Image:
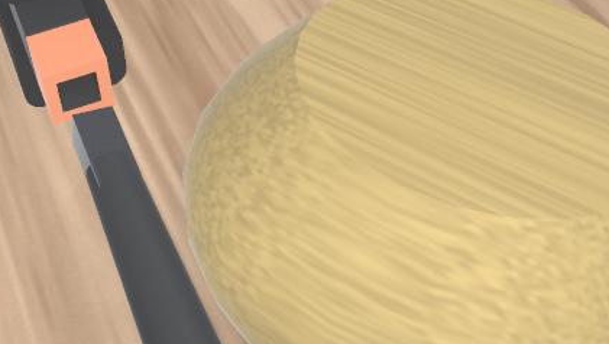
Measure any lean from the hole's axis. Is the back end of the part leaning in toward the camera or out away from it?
away
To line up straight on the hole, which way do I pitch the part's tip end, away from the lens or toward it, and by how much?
Away from the lens, 7°
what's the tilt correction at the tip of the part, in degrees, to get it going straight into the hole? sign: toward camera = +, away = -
-7°
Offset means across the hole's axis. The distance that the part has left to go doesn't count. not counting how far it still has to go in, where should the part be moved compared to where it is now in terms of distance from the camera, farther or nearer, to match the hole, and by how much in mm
farther, 3.6 mm
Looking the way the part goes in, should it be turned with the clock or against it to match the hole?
Against it
